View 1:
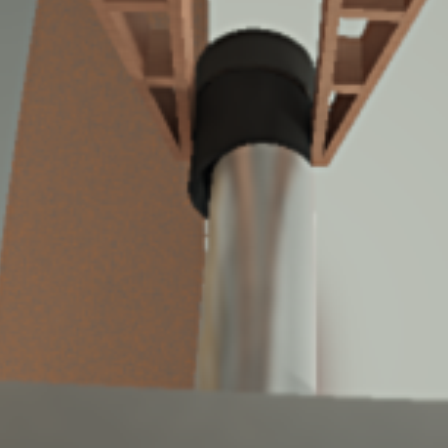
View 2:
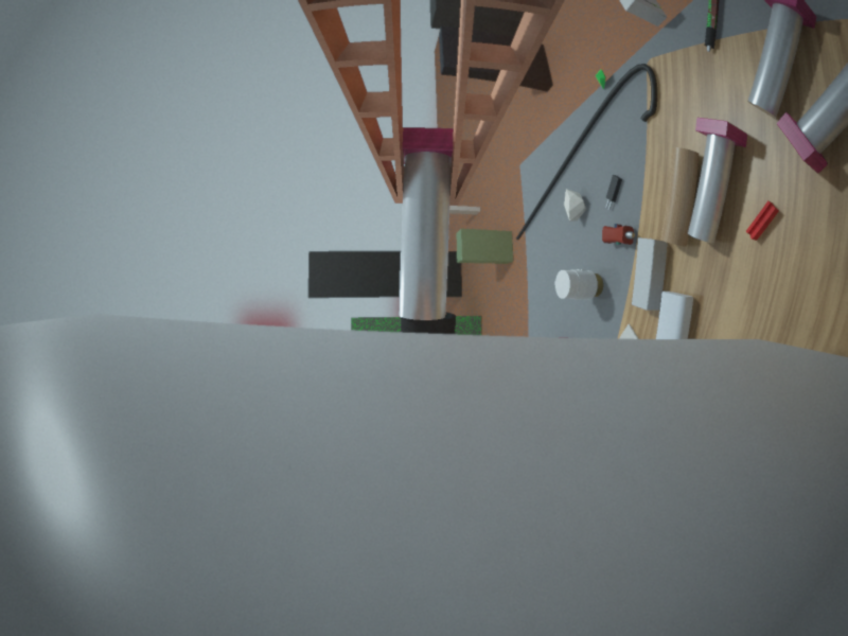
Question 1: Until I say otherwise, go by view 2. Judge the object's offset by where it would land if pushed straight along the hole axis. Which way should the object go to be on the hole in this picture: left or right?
right
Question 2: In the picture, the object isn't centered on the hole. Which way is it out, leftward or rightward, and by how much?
Leftward, 3.1 mm
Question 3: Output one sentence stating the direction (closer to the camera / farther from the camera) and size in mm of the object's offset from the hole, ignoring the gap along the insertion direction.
The object is 3.8 mm closer to the camera.
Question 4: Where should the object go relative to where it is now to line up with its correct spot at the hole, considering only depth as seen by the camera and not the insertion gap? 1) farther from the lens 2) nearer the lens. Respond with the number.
1
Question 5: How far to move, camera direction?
3.8 mm away from the camera.
